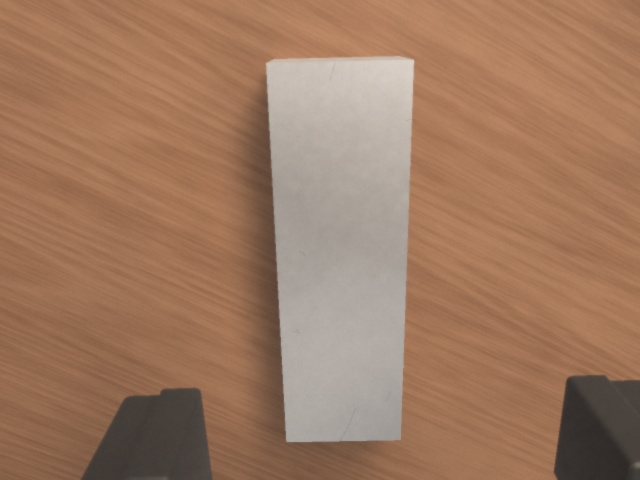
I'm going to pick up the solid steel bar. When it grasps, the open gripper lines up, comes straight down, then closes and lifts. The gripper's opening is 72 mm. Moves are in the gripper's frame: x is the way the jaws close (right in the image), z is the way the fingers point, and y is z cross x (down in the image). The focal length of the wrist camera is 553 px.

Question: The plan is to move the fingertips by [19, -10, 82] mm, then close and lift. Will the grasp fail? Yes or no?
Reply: Yes

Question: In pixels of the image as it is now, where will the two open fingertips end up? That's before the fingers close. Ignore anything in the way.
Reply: [306, 246] and [520, 239]

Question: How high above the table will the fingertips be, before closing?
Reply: 10 mm

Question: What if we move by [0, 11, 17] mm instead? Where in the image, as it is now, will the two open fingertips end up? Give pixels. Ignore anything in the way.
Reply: [226, 427] and [524, 418]

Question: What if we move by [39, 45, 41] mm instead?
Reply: [378, 460] and [617, 453]
